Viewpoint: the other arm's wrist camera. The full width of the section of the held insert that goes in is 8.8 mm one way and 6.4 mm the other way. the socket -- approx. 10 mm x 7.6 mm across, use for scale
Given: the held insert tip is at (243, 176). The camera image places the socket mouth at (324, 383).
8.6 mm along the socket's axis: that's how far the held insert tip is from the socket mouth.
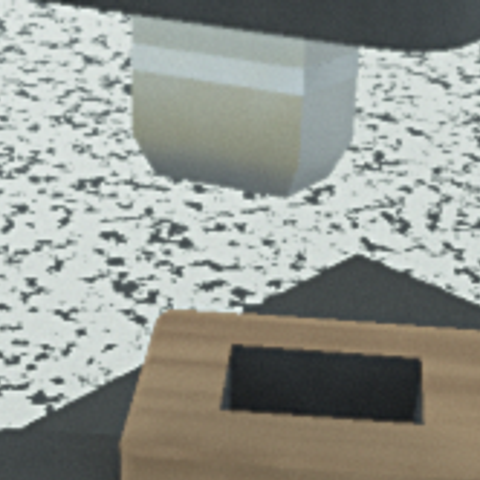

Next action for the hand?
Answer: Swing the held insert's rear end 5° nearer to the camera, pivoting on its tip. Turn it 23° anticlockwise, as seen from its rear end. Shift the held insert 4.5 mm to the right and 4.6 mm nearer to the camera. Then slide it straight in.

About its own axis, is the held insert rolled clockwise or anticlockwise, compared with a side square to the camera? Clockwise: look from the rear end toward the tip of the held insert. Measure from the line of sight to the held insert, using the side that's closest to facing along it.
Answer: Clockwise
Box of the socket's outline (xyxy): [219, 343, 424, 425]
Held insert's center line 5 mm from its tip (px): (246, 69)
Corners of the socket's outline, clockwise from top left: (231, 343), (421, 357), (424, 425), (219, 410)
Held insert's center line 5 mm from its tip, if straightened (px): (246, 71)
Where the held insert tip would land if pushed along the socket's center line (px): (238, 339)
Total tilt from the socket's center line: 5°
